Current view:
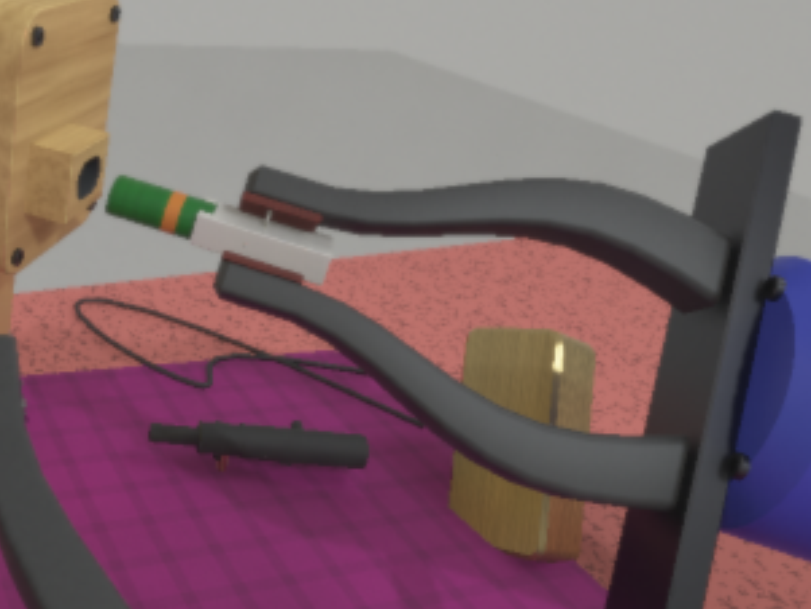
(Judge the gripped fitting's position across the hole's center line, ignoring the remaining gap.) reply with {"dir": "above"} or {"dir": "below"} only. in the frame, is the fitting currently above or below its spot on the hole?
{"dir": "below"}
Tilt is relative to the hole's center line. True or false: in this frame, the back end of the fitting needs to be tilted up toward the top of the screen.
True
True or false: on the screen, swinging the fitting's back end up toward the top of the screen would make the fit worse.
False
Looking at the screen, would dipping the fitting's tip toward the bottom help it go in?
Yes
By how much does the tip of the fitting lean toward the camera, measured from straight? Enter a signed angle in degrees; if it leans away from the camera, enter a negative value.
10°
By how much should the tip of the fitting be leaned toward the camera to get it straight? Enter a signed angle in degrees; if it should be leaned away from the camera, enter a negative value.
-10°
